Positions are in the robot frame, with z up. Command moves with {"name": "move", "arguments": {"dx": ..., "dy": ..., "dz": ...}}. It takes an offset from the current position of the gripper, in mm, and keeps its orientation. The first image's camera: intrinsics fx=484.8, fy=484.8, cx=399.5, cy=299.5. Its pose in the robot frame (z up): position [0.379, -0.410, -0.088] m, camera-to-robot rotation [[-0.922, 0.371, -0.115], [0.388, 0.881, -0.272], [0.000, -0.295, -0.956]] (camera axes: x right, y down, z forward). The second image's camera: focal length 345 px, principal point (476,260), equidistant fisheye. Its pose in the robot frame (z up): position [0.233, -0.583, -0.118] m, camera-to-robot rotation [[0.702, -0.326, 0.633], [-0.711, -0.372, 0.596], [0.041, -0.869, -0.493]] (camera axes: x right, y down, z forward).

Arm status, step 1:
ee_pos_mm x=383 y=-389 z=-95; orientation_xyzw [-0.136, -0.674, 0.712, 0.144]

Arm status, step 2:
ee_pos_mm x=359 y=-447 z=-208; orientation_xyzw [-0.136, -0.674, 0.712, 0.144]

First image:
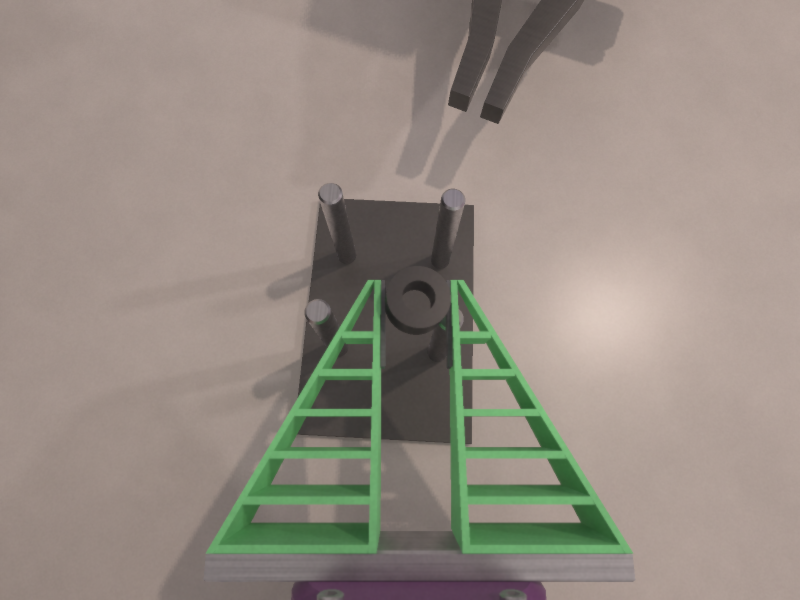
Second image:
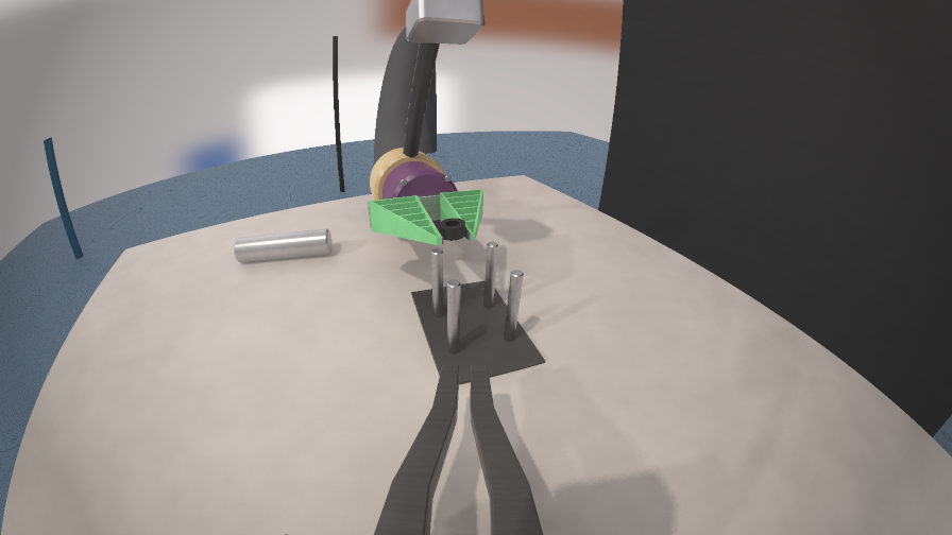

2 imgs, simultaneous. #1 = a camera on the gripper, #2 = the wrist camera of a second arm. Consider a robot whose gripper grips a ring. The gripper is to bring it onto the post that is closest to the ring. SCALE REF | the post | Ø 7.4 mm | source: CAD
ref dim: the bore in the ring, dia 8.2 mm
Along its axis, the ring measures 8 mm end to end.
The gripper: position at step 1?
x=383 y=-389 z=-95
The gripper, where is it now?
x=359 y=-447 z=-208
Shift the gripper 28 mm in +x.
{"name": "move", "arguments": {"dx": 28, "dy": 0, "dz": 0}}
